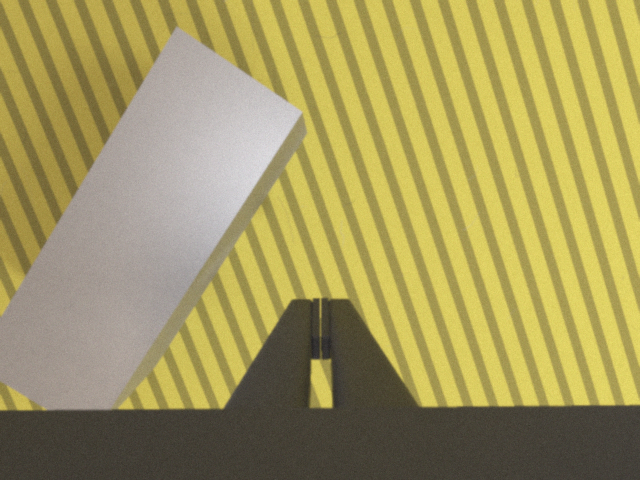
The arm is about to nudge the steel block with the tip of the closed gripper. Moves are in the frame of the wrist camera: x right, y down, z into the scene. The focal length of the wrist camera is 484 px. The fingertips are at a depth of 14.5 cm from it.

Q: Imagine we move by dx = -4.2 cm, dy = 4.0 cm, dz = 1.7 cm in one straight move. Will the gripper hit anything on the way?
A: No

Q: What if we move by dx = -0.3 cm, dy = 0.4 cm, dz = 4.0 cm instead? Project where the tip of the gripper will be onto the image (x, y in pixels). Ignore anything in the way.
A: (311, 302)

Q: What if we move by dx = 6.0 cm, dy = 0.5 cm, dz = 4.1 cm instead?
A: (475, 305)
